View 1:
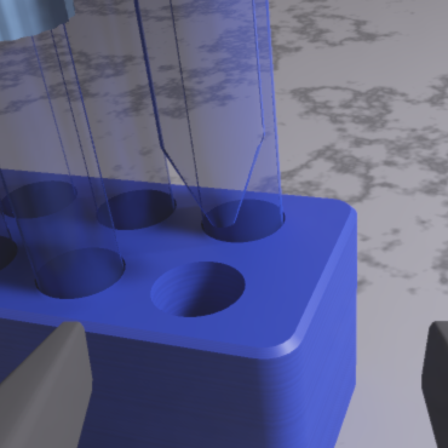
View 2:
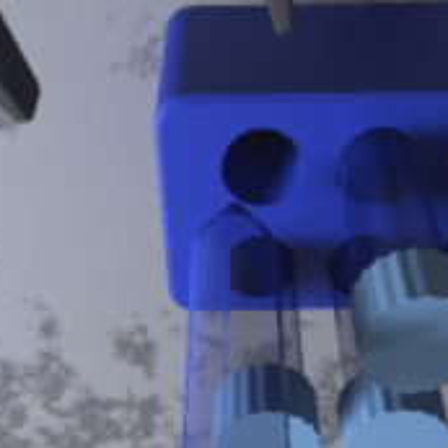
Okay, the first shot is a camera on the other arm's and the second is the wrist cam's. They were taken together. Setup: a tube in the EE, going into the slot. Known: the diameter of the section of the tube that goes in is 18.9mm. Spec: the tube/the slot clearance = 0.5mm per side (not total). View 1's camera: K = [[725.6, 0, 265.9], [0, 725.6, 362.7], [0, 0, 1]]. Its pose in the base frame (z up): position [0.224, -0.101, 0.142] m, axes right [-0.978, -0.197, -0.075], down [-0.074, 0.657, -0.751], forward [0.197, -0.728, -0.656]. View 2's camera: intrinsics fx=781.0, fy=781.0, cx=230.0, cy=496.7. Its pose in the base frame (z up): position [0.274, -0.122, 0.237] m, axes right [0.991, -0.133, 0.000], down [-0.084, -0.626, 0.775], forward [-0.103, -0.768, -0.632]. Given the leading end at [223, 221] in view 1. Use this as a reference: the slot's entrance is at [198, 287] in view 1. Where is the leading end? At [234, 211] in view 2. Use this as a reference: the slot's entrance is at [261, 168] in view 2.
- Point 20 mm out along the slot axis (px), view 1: [183, 201]
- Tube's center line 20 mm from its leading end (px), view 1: [210, 121]
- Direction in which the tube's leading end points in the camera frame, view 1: [0.08, 0.75, 0.66]
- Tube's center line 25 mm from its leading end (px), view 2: [234, 275]
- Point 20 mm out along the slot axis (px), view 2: [263, 213]
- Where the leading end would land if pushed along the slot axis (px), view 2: [234, 177]
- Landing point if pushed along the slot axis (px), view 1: [231, 285]
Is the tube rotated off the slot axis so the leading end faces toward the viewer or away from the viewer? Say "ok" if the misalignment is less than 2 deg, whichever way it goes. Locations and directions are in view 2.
ok
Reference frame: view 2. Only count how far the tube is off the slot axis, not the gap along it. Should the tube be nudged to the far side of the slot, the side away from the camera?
No
